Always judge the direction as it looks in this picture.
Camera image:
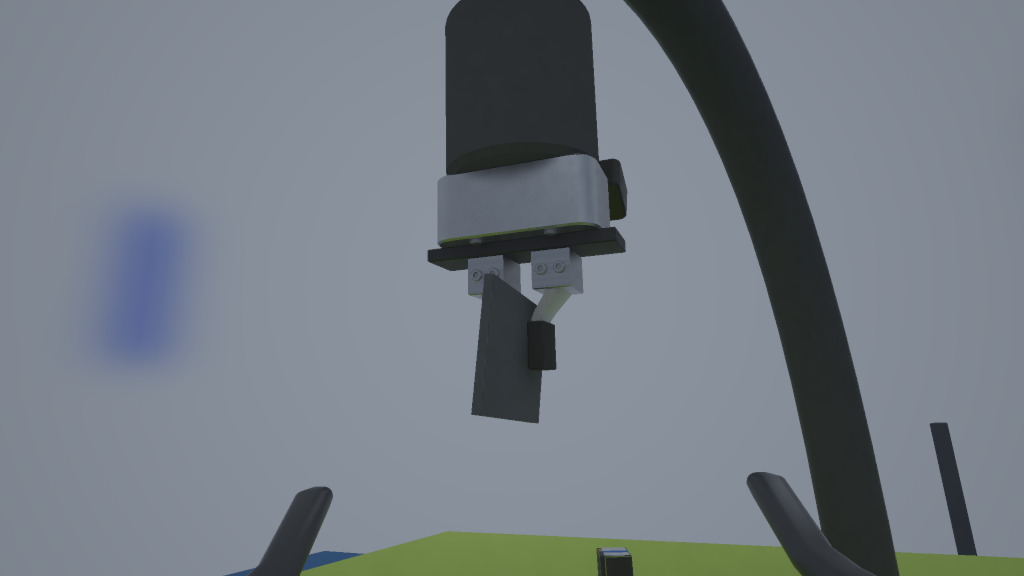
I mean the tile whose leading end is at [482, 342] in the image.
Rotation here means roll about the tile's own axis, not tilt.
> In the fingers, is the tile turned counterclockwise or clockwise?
clockwise
